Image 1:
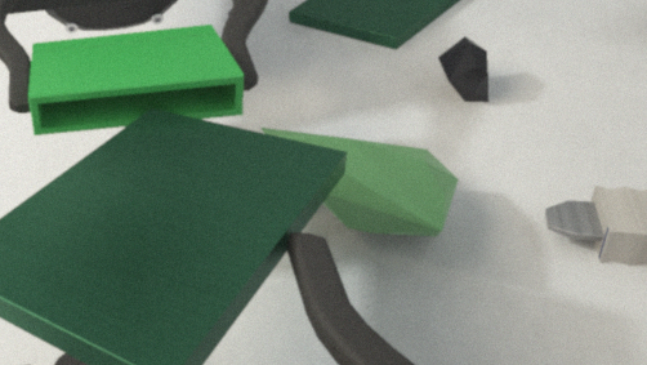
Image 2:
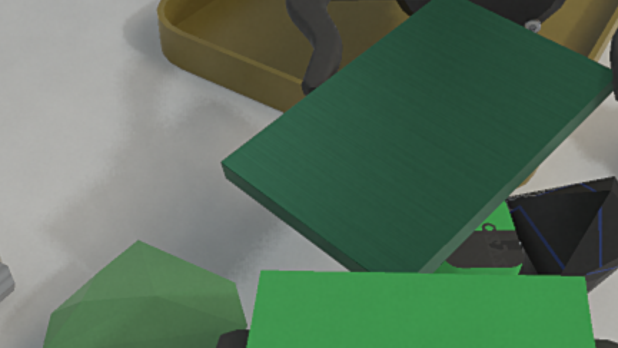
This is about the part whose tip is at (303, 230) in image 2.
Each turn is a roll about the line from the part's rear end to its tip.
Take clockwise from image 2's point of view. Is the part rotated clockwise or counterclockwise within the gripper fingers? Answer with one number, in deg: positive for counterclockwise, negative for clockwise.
-4

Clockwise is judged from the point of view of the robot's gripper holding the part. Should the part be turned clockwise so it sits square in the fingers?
Yes

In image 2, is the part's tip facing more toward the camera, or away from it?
Toward

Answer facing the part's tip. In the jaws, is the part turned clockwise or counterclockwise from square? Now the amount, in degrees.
Clockwise, 4°
